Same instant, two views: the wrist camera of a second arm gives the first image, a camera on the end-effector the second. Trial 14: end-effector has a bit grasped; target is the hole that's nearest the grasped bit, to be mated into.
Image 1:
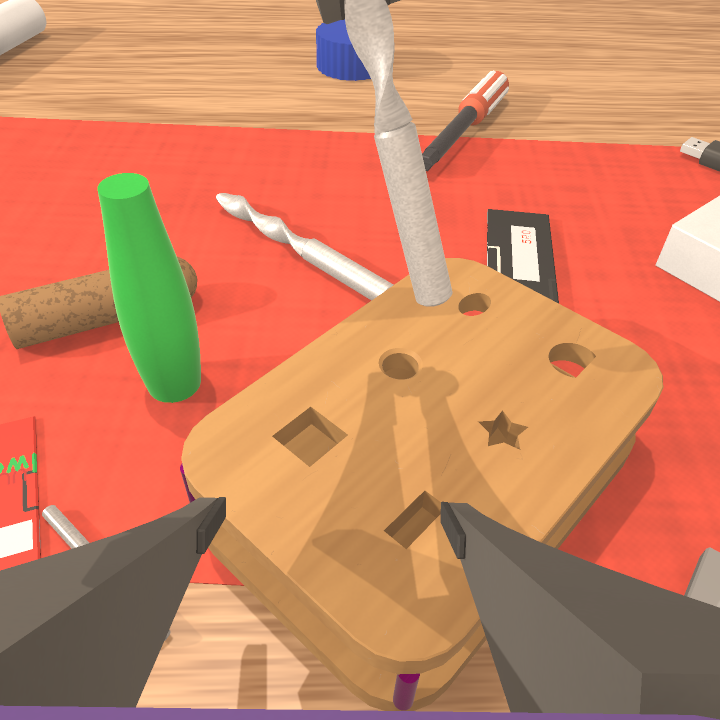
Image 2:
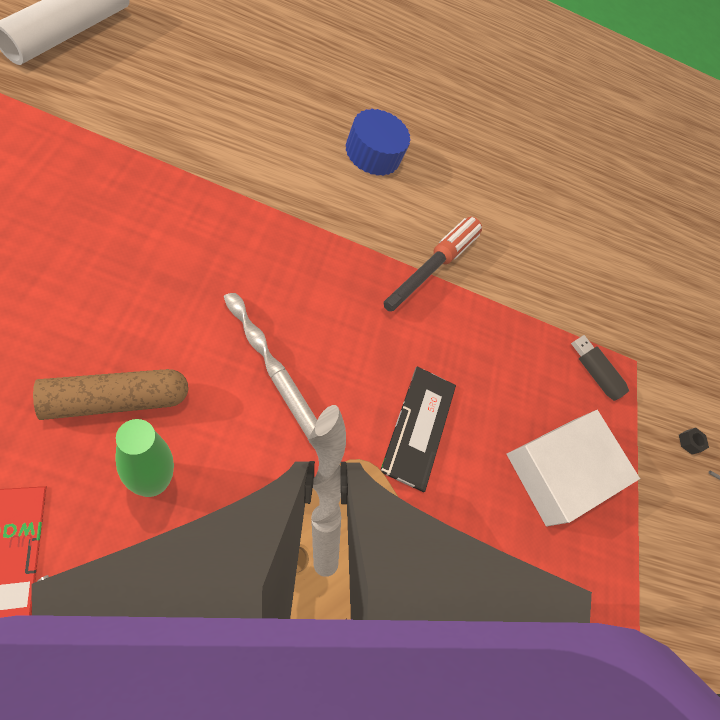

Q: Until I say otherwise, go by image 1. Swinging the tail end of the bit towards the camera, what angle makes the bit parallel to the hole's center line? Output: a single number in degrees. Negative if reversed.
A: 10.6
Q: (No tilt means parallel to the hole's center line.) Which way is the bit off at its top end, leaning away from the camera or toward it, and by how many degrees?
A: Away from the camera, 10.6°
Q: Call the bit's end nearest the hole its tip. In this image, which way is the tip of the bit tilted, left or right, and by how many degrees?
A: Right, 18.3 degrees
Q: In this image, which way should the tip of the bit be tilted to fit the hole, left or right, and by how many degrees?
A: Left, 18.3 degrees
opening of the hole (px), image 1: (400, 363)
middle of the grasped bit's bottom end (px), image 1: (434, 298)
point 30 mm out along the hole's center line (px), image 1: (408, 287)
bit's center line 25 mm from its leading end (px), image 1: (414, 214)
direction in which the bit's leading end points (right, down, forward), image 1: [0.26, 0.81, 0.52]
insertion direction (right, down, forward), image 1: [-0.02, 0.70, 0.71]
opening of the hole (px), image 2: (297, 559)
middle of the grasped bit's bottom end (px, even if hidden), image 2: (325, 564)
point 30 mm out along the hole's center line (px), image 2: (311, 555)
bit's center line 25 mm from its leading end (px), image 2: (326, 541)
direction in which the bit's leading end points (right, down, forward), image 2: [-0.04, 0.66, 0.75]
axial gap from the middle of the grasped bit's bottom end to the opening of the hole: 0.0273 m
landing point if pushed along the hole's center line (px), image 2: (311, 567)
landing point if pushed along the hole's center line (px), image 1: (425, 367)
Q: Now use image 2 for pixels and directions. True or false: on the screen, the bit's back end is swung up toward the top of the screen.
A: True
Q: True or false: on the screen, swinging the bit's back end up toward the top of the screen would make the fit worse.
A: True
